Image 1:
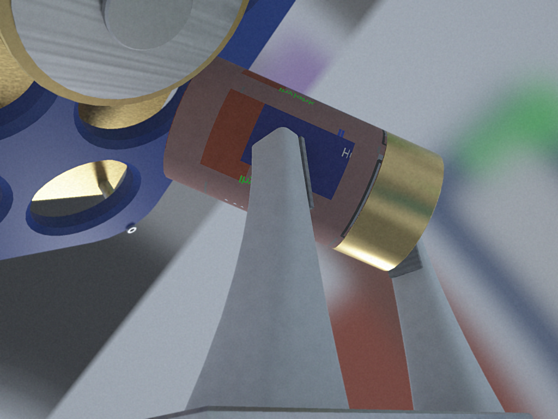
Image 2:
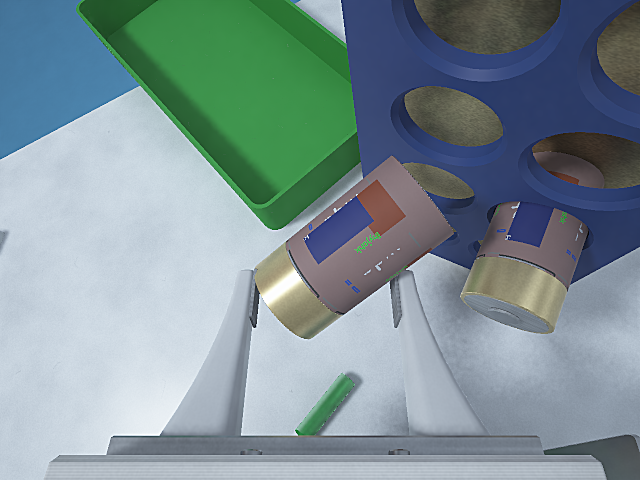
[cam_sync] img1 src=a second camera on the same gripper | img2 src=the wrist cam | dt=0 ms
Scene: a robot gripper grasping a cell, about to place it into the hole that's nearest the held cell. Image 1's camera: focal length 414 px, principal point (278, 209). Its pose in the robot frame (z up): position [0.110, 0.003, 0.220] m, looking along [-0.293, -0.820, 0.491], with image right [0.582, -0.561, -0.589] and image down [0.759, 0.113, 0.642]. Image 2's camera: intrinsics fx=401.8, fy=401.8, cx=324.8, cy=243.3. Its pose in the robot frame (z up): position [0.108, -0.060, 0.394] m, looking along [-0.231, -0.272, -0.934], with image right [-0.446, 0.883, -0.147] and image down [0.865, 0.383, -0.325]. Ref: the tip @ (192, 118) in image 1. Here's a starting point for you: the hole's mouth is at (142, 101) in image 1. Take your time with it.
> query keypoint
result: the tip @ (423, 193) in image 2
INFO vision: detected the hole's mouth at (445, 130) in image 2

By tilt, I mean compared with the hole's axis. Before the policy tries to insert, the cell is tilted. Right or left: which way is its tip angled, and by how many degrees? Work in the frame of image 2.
Right, 27.7 degrees
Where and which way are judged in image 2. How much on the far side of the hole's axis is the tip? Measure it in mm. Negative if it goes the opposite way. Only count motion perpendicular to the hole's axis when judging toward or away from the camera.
10
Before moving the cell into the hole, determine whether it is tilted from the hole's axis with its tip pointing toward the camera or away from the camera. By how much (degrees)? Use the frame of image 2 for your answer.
Toward, 21.7°
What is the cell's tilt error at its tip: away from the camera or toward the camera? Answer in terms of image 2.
The tip is off by 21.7° toward the camera.
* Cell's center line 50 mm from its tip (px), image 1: (369, 195)
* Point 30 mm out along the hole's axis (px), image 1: (198, 180)
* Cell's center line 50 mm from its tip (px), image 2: (308, 282)
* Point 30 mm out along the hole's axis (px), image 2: (408, 210)
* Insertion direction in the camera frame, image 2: [0.45, -0.86, 0.23]
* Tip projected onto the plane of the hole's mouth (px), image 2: (443, 149)
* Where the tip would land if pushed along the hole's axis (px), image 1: (156, 71)
